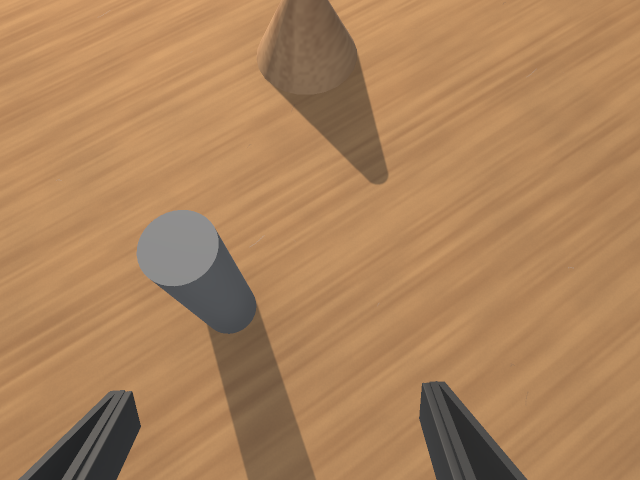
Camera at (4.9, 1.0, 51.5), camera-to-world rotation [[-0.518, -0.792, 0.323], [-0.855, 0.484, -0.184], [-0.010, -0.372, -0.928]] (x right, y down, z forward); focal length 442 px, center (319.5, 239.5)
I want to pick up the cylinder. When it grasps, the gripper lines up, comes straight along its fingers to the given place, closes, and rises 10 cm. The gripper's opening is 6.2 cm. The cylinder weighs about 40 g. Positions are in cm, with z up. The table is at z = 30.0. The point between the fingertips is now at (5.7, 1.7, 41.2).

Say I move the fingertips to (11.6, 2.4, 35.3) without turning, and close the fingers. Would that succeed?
Yes.

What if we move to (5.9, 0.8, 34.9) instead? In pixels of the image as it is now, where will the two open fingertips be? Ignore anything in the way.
(230, 390) and (403, 386)

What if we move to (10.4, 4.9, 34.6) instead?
(78, 342) and (242, 337)

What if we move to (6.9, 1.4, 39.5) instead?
(156, 360) and (389, 353)
